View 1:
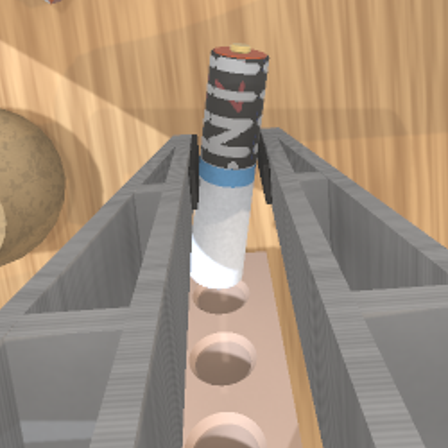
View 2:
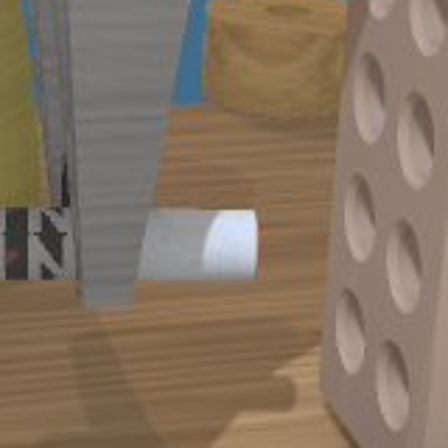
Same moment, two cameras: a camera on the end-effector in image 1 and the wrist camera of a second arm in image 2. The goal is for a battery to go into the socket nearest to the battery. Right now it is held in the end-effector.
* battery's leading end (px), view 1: (215, 272)
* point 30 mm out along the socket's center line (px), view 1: (209, 215)
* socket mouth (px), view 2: (359, 218)
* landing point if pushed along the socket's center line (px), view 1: (221, 344)
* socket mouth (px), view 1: (222, 357)
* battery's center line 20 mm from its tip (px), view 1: (226, 177)
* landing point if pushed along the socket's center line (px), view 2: (357, 239)
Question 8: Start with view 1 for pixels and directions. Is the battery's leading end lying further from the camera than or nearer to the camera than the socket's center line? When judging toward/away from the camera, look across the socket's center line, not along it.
further
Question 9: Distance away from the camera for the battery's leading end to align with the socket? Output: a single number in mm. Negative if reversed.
-3.3
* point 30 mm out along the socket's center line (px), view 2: (162, 229)
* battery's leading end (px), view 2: (255, 245)
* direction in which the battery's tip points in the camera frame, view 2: [1.00, 0.01, 0.07]
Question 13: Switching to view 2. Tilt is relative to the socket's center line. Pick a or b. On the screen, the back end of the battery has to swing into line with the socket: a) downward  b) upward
a
